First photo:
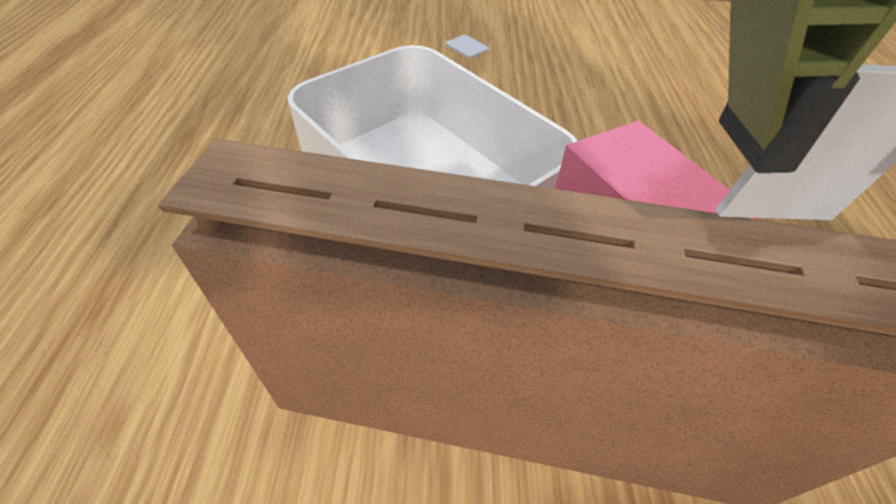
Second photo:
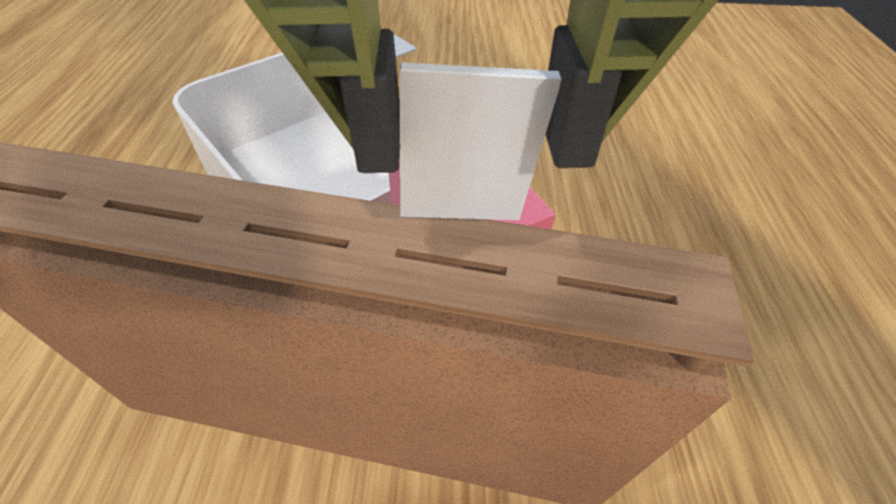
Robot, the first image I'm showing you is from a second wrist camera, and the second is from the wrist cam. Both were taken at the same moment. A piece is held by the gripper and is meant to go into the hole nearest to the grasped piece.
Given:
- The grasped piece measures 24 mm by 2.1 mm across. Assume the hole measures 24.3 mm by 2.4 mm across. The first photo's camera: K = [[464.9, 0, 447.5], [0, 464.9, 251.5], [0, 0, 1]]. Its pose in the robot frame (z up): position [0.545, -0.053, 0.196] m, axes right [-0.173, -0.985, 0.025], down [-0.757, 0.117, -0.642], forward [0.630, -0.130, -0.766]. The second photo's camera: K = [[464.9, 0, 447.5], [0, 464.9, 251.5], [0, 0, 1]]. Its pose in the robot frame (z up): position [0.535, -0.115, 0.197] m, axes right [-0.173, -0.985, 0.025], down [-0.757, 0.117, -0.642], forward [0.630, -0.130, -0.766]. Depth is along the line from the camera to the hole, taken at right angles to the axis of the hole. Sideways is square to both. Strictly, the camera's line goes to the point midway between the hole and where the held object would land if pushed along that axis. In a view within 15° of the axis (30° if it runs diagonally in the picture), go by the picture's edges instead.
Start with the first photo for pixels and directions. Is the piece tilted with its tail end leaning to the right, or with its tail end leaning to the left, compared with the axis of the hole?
Right
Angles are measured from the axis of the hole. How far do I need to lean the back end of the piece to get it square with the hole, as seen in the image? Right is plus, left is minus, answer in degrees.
-4°
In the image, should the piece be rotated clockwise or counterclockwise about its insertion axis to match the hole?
clockwise
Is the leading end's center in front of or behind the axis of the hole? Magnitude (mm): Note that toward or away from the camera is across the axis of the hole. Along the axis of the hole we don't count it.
Behind, 3 mm
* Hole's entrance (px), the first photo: (743, 261)
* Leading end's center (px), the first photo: (773, 215)
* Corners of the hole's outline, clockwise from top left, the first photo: (684, 247), (801, 266), (804, 275), (685, 256)
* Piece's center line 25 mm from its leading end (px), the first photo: (872, 110)
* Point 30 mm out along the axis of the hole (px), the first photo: (835, 148)
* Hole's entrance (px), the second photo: (450, 261)
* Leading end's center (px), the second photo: (460, 215)
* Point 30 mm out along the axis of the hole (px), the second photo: (455, 148)
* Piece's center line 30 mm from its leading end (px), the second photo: (479, 82)
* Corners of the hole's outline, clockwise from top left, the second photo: (397, 247), (507, 266), (505, 275), (394, 256)
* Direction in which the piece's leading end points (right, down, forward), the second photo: [-0.08, 0.61, 0.79]
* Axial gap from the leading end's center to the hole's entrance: 11 mm
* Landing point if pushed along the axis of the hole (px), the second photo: (457, 250)
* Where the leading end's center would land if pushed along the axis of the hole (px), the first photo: (745, 250)
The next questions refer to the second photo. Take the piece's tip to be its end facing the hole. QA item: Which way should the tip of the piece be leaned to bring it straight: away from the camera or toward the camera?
The tip should be leaned 2° toward the camera.
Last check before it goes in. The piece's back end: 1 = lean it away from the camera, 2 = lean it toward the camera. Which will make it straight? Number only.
1
